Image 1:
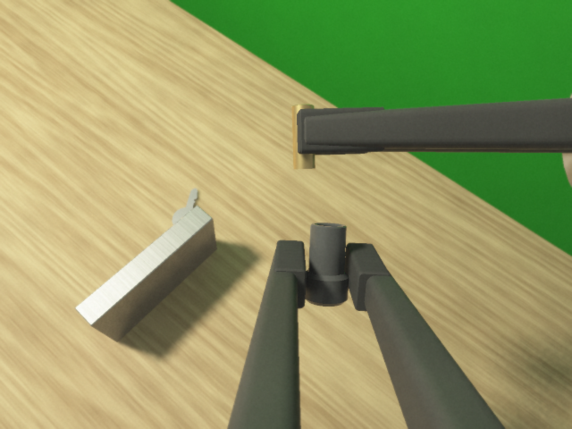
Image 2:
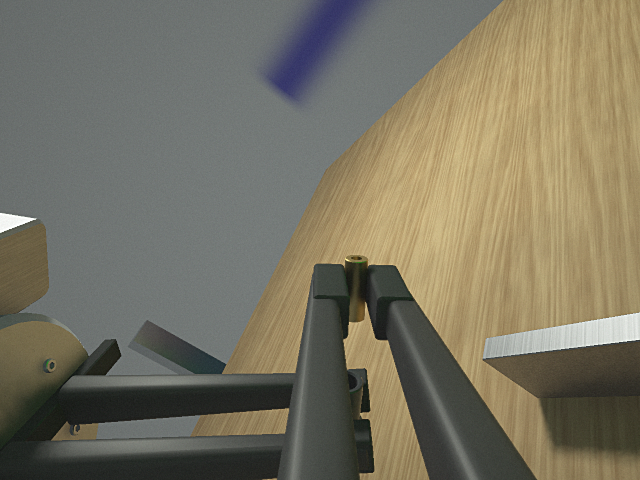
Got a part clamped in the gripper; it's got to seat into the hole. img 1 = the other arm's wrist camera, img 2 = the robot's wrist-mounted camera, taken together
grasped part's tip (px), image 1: (304, 168)
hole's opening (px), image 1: (328, 224)
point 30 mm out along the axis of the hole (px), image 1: (333, 125)
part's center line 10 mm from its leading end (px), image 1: (303, 135)
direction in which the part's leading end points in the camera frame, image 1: [0.03, 0.99, 0.13]
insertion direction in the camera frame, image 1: [-0.04, 1.00, 0.09]
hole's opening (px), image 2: (345, 380)
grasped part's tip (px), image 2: (353, 317)
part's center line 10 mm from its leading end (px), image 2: (355, 286)
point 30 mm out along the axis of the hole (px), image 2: (353, 290)
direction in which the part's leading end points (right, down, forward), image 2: [-0.03, 0.96, 0.29]
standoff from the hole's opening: 16.8 mm
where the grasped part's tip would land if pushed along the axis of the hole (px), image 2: (348, 363)
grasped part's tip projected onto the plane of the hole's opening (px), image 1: (302, 223)
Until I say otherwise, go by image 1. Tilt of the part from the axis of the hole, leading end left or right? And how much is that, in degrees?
right, 3.7°
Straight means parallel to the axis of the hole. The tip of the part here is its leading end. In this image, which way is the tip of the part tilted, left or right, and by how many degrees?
Right, 3.7 degrees
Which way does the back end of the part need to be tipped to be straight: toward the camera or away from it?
The back end needs to be tipped away from the camera.
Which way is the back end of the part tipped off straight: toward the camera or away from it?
The back end is tipped toward the camera.
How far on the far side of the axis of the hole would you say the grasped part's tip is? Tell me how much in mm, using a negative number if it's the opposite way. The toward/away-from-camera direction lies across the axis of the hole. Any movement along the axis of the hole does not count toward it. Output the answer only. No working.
0.6
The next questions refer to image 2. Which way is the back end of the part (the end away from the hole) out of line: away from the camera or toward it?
Away from the camera
